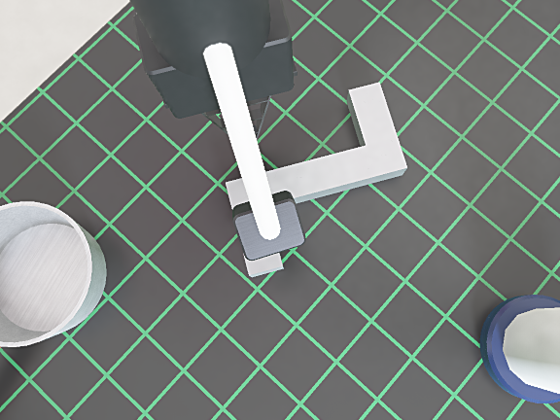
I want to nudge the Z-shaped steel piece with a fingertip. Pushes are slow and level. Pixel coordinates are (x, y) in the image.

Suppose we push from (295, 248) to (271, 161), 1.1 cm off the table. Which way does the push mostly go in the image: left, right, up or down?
up

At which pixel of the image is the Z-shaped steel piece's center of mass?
(316, 178)

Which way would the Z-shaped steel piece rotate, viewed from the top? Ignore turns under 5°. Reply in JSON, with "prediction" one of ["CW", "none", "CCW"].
{"prediction": "CW"}
